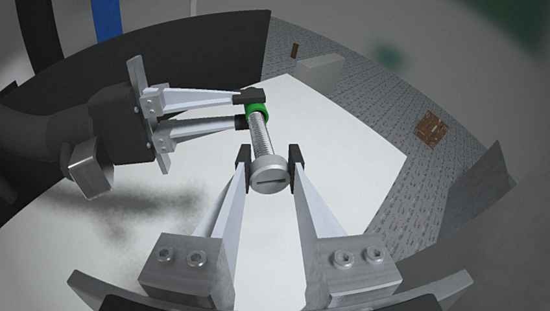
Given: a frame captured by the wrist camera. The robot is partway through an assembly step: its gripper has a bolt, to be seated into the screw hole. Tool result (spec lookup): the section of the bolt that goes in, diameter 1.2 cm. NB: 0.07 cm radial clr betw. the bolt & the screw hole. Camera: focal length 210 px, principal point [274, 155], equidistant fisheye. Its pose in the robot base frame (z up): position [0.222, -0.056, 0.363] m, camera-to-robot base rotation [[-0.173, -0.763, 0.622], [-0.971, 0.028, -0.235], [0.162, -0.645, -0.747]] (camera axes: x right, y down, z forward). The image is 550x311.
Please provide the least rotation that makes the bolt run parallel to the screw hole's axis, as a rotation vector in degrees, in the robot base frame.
[0, 3, 0]

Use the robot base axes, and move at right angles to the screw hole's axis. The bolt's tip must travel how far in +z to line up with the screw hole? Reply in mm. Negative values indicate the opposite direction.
0

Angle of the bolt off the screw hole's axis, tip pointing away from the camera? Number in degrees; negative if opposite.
-2.9

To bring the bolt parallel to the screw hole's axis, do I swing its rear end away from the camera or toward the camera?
Toward

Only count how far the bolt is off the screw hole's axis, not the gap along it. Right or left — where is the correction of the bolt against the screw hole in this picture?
Right

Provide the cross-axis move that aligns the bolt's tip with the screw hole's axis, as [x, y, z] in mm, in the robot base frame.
[0.0, -1.7, 0.0]

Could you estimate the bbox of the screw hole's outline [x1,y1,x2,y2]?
[248, 110, 266, 125]

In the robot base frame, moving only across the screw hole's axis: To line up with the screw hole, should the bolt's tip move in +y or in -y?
-y

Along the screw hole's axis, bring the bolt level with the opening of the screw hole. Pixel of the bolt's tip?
[255, 118]

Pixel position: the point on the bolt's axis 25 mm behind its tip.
[260, 138]

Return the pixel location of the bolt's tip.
[255, 118]

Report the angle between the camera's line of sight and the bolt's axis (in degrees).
32.2

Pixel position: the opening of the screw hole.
[257, 118]

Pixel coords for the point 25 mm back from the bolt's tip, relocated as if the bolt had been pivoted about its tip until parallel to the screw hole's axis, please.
[260, 136]

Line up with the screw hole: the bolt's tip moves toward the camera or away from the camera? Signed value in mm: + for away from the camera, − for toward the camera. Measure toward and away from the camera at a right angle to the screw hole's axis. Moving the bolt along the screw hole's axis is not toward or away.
1
